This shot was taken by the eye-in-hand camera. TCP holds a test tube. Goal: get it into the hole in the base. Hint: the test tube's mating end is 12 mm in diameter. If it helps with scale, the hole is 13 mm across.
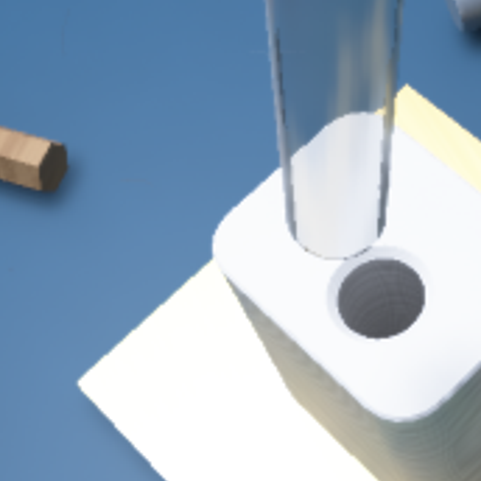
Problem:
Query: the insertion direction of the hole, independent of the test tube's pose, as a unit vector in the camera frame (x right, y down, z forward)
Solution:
[0.19, 0.43, 0.88]
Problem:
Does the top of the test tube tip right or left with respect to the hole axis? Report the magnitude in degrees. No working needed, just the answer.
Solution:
right, 8.0°
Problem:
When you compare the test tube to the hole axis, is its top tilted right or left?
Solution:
right
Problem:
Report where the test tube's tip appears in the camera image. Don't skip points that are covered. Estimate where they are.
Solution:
(336, 216)
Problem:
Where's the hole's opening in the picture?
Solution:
(379, 293)
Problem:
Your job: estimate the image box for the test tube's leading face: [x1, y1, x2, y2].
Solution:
[290, 175, 381, 258]
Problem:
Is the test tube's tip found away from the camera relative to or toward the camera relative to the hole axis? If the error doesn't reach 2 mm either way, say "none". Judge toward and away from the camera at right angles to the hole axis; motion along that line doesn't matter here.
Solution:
toward
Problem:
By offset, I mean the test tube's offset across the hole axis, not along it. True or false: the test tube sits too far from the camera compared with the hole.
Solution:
False
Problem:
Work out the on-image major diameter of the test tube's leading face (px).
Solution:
92 px
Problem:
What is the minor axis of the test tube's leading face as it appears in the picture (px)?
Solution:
83 px
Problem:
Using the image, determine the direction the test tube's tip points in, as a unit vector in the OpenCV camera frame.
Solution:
[0.02, 0.35, 0.94]
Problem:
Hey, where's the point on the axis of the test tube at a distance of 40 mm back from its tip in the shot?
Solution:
(334, 32)
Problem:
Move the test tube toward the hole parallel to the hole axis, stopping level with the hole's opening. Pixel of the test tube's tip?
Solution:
(382, 343)
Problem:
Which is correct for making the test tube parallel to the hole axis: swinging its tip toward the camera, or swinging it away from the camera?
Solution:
toward
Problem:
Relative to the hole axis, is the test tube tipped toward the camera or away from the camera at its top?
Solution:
toward
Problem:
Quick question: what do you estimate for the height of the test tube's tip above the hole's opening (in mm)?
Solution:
37 mm
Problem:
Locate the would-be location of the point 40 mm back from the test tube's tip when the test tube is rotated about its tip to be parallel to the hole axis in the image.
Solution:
(258, 4)
